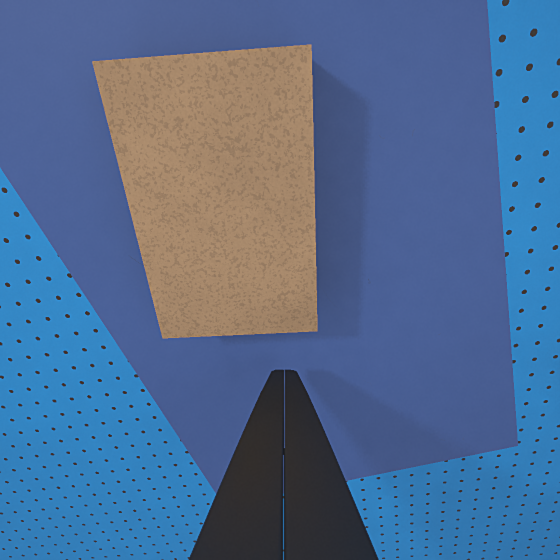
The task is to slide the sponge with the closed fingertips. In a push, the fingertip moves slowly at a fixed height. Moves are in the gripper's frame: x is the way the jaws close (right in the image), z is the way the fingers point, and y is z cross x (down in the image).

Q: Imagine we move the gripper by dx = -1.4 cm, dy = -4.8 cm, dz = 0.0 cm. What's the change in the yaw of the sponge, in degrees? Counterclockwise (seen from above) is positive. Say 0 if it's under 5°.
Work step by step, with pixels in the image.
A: The push goes from (284, 372) to (253, 290).
In the image, it goes mostly up.
The center of mass is at (228, 207). Projected to the push's height, it's at (226, 212).
The push's line passes through the center of mass.
Pushing up, through the center of mass, slides it with almost no turn.
Answer: 0
